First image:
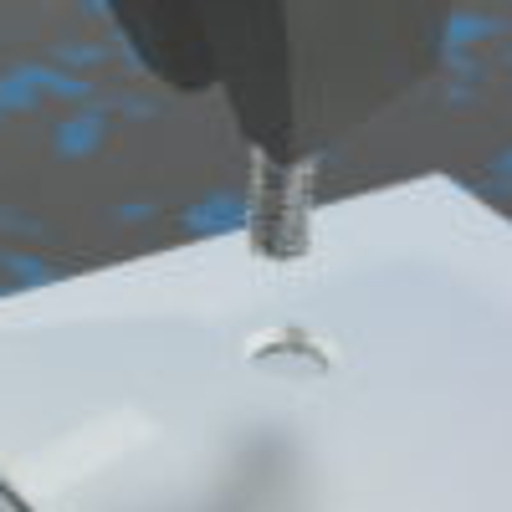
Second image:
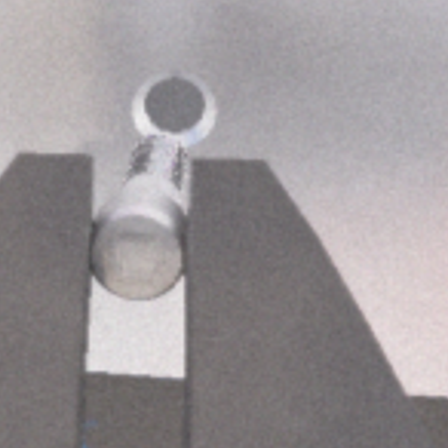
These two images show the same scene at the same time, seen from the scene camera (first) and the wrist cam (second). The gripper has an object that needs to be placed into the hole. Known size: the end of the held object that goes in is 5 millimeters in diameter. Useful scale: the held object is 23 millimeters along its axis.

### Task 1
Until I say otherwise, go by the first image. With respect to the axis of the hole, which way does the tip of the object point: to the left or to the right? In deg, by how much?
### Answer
0°
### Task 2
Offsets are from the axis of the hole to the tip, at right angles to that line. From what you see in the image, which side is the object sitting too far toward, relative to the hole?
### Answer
The left
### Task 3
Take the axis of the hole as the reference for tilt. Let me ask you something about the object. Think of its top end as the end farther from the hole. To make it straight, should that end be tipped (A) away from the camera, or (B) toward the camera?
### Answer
B
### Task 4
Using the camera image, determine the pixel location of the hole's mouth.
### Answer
(291, 351)
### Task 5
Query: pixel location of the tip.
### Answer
(278, 249)
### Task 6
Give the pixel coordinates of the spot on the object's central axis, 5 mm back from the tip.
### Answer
(282, 190)
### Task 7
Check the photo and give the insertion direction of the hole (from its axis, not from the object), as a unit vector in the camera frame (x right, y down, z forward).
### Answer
[0.02, 0.90, 0.44]
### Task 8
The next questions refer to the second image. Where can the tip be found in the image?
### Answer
(160, 157)
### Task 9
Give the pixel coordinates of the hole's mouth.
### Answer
(174, 109)
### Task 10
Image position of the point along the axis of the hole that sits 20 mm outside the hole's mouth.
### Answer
(169, 194)
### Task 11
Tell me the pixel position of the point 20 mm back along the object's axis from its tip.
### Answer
(139, 243)
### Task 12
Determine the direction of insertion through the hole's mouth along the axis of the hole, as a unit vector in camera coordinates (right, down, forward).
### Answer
[-0.02, -0.36, 0.93]
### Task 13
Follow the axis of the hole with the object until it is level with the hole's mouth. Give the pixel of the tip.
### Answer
(163, 121)
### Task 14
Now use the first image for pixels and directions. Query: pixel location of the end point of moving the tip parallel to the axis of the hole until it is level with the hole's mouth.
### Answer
(271, 349)
